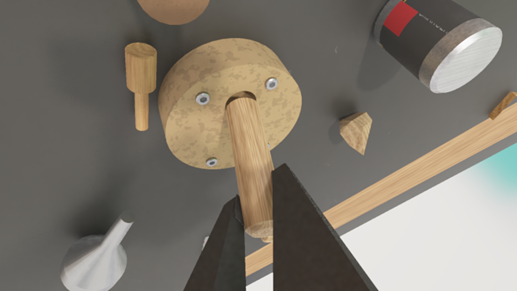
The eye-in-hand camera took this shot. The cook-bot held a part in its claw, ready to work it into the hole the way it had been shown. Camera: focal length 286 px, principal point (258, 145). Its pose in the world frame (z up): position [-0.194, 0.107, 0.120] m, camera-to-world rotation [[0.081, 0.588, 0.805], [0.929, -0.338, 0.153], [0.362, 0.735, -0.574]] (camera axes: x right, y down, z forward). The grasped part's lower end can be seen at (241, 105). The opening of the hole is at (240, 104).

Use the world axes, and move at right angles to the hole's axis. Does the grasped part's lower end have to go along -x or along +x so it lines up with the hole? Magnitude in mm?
0 mm
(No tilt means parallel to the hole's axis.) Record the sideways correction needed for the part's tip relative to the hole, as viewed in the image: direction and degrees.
Left, 12°
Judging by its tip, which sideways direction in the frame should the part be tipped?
Left
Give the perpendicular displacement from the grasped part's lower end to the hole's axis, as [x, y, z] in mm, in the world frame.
[0.0, 0.0, 0.0]
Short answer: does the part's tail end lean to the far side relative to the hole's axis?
Yes
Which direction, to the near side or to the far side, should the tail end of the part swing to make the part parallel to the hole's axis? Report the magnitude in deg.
Near side, 2°
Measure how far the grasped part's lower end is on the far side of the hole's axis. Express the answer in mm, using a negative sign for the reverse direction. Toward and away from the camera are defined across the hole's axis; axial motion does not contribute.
0
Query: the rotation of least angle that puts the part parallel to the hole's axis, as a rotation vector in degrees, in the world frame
[-11, -5, 0]
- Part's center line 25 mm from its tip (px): (250, 149)
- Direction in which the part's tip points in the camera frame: [-0.18, -0.83, 0.53]
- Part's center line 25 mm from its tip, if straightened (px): (260, 143)
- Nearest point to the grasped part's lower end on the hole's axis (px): (241, 106)
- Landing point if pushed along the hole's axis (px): (240, 104)
